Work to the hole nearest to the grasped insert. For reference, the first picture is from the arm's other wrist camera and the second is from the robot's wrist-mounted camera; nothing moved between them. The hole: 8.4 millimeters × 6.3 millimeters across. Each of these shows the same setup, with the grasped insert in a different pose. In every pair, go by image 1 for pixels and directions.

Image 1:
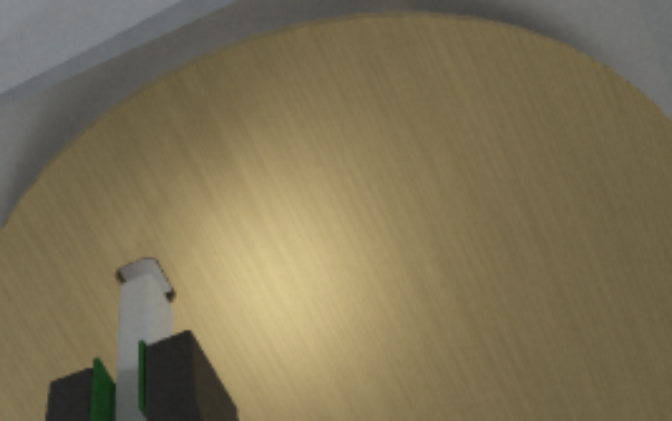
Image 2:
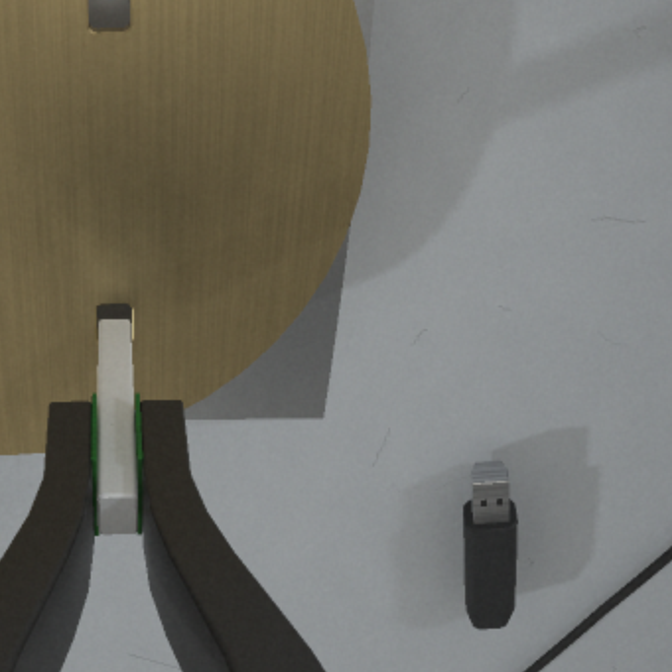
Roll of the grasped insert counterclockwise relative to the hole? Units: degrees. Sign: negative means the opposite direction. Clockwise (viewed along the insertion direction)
0
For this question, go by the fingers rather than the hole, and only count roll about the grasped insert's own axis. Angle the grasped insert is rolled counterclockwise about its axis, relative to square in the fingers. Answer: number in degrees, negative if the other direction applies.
0
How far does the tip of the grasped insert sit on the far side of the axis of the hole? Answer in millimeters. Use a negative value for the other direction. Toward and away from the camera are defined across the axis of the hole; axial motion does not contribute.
0
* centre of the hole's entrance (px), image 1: (145, 285)

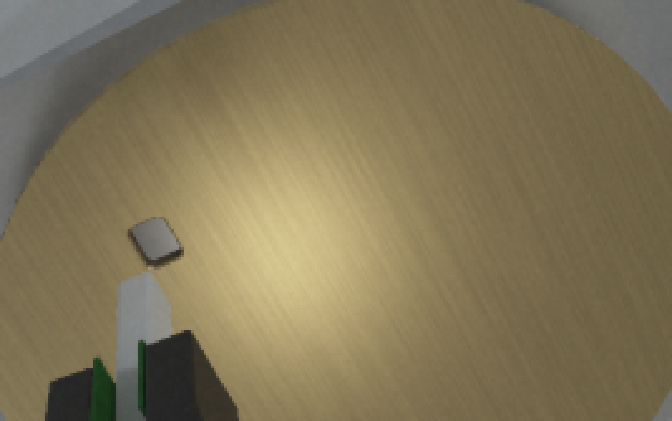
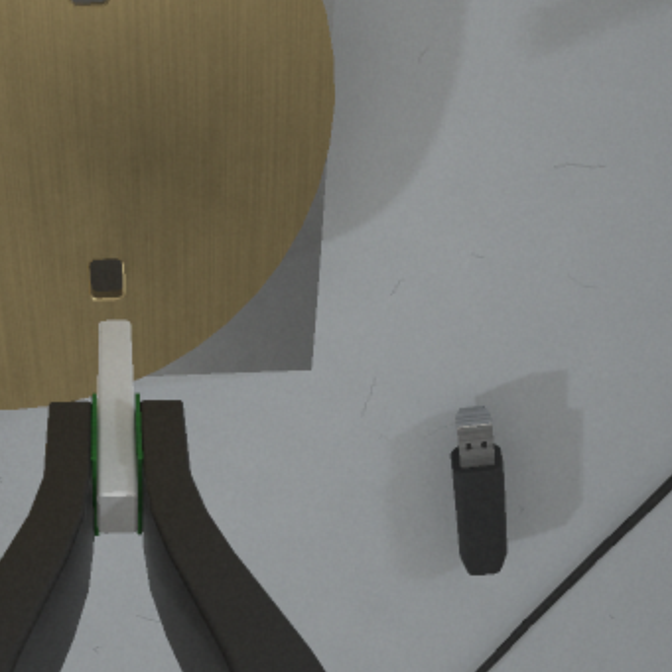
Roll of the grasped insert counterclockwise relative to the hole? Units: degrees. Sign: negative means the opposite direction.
-2
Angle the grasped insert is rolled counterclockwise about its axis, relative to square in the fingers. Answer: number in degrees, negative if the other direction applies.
0
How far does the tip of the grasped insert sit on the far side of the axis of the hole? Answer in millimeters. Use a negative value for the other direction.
-1
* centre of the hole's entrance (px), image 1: (155, 243)
